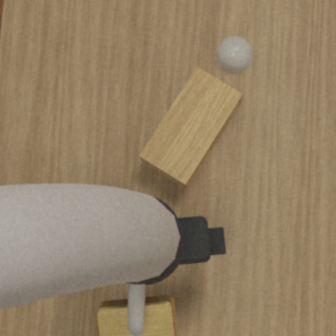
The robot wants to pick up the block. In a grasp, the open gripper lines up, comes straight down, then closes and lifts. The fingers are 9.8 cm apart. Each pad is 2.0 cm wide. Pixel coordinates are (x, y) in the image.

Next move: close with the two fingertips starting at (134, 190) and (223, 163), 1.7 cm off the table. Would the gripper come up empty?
Yes.
